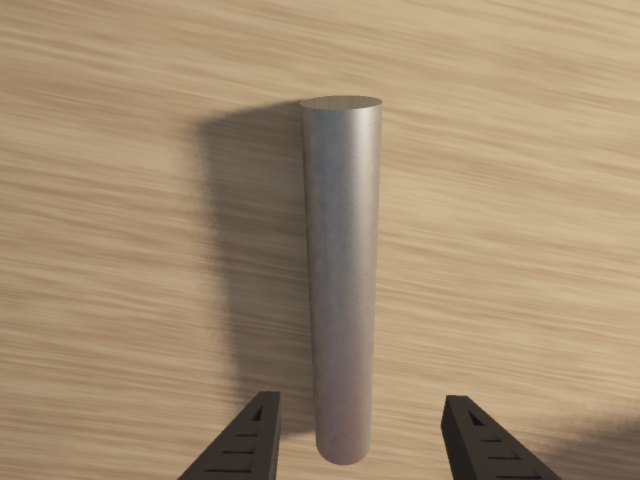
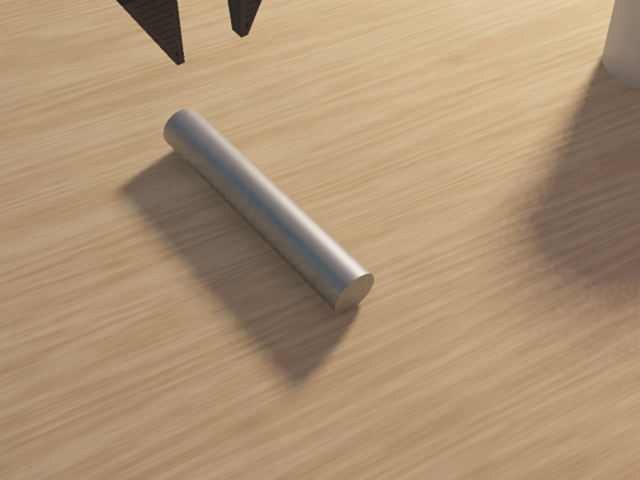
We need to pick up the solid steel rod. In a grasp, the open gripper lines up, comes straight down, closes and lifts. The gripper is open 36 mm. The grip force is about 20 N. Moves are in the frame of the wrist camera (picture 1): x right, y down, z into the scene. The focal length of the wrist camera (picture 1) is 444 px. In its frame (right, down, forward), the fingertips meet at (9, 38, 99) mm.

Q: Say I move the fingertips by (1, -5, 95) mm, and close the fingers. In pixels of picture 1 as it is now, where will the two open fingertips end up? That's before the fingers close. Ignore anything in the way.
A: (302, 313) and (385, 315)

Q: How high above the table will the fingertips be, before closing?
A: 22 mm

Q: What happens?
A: It slips out of the fingers as they lift.
